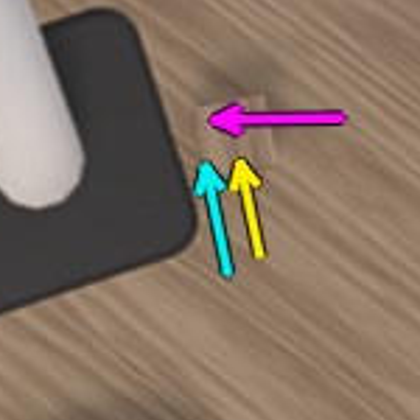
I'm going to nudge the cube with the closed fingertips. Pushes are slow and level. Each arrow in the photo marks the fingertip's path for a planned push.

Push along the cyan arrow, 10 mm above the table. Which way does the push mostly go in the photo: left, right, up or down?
up

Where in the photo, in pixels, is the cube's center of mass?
(233, 139)

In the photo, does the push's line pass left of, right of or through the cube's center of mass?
Left of it

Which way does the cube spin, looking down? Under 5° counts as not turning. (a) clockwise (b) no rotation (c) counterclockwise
a
